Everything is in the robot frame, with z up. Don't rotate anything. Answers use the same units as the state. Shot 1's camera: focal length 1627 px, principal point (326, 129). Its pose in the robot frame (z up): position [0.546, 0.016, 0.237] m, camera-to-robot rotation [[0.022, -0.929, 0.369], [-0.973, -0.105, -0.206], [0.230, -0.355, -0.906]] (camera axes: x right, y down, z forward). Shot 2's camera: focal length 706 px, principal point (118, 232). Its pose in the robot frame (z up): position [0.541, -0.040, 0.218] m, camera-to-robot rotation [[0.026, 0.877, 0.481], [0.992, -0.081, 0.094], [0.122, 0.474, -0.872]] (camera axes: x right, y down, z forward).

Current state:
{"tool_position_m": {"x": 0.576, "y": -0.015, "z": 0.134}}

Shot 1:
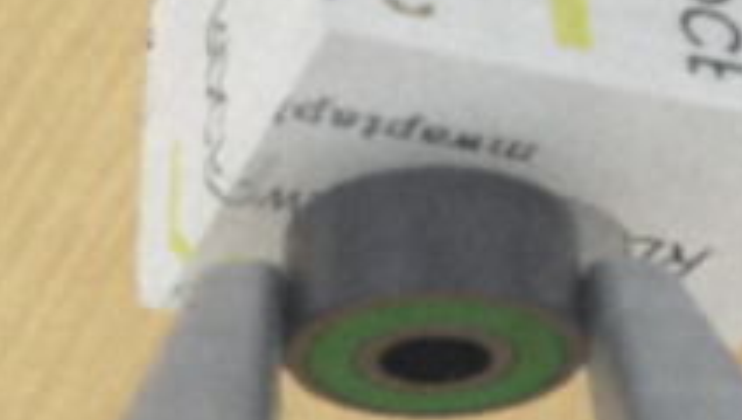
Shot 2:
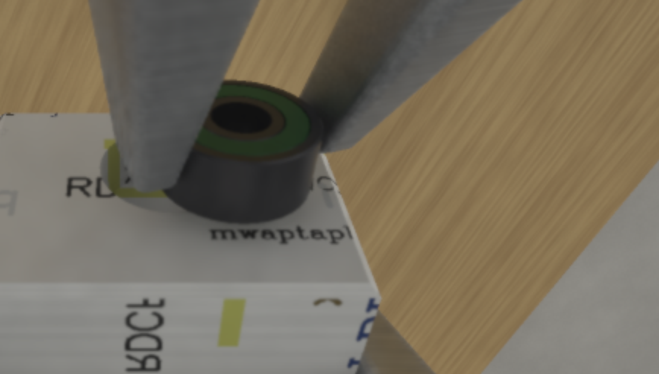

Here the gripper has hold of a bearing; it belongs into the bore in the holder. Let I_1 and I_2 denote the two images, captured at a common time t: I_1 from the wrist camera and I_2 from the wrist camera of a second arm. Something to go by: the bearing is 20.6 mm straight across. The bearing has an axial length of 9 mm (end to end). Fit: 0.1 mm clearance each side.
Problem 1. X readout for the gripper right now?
0.576
